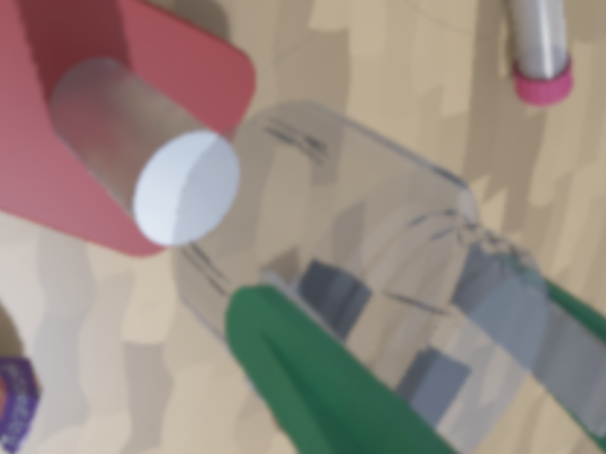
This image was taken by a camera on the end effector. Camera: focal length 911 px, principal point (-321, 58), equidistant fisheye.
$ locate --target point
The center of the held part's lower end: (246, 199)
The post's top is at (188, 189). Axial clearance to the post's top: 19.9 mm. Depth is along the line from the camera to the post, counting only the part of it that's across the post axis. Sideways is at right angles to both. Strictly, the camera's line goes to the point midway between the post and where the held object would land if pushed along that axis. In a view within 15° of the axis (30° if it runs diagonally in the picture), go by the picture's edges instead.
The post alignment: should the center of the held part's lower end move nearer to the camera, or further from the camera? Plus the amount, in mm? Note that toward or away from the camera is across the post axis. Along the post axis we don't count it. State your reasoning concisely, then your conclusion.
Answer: Leading end at (246, 199), post at (188, 189)
Gap along the axis ≈ 19.9 mm
Pushed straight on, it lands at (190, 151)
Its miss has a component of 22.9 px nearer to the camera
Scale that way ≈ 4.18 px/mm
Offset = 22.9 / 4.18 = 5.5 mm
Answer: further, 5.5 mm
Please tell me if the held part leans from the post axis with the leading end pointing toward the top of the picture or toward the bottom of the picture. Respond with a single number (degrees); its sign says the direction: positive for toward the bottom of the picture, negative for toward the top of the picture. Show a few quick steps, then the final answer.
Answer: Leading end at (246, 199)
50 mm back along its center line: (446, 359)
If it were straight, that would be at (440, 374)
The difference has a component of 15.2 px toward the top of the picture
At about 8.46 px/mm, that's 15.2 / 8.46 = 1.8 mm
Its back end leans asin(1.8 / 50) = 2° that way, so its leading end points toward the bottom of the picture
Answer: 2
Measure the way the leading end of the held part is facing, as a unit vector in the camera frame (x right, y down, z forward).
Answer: [0.01, -0.25, 0.97]
